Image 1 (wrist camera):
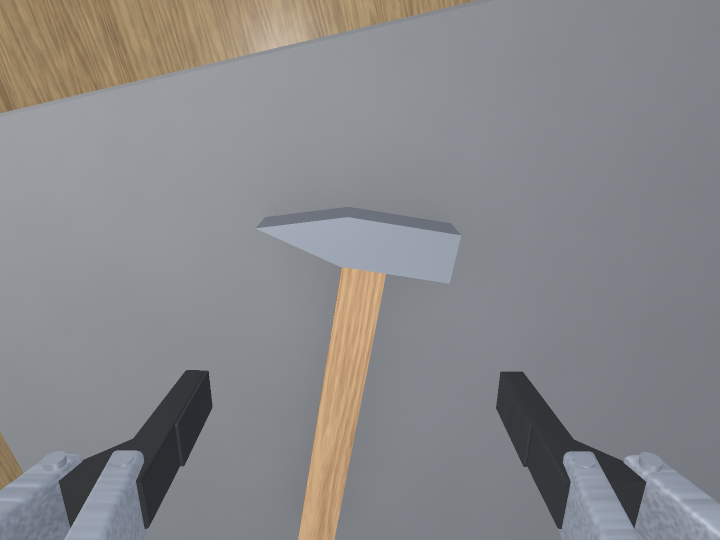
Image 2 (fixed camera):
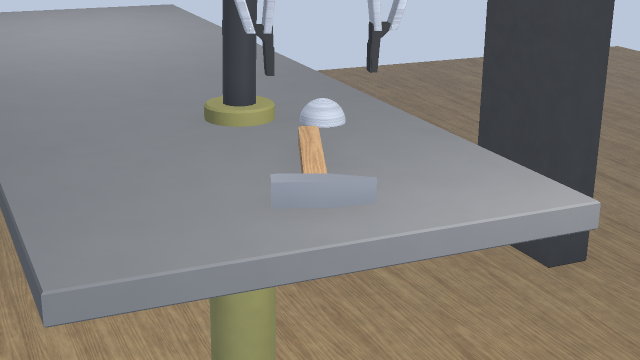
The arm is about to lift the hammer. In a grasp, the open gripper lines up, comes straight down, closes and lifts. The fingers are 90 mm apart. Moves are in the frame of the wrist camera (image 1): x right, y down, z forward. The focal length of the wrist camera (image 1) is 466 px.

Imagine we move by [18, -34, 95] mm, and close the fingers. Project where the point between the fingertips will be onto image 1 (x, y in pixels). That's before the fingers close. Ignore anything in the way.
[392, 277]

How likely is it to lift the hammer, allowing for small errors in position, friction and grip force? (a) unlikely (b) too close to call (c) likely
a
